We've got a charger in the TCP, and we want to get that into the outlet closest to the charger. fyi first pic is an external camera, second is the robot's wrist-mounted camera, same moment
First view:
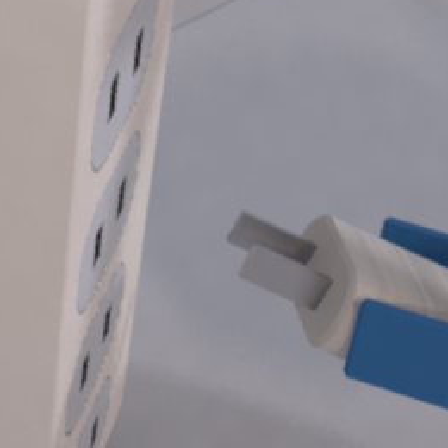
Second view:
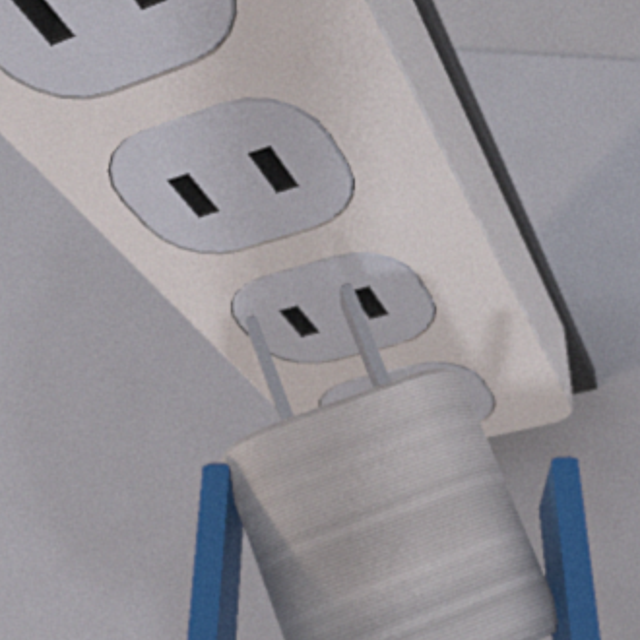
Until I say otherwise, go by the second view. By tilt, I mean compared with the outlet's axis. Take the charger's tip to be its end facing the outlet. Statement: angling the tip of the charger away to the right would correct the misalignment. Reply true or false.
true

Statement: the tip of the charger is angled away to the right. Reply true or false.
false

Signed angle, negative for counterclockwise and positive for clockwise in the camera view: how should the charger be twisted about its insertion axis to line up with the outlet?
-22.1°

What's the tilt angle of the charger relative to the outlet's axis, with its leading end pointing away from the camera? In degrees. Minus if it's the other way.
-13.4

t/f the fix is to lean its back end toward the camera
true
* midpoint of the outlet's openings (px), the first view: (109, 221)
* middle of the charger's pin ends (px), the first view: (239, 242)
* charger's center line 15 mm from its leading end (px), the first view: (314, 275)
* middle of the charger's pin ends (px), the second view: (298, 308)
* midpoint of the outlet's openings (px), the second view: (233, 183)
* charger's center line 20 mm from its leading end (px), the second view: (353, 449)
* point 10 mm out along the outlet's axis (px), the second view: (228, 238)
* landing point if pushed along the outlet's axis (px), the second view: (302, 185)
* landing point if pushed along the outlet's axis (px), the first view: (123, 206)

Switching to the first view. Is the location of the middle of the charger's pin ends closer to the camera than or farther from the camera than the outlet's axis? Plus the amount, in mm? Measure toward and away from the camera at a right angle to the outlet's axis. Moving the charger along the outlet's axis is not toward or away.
9.1 mm farther

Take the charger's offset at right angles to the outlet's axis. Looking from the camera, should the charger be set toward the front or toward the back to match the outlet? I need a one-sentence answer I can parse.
It should be set toward the front.
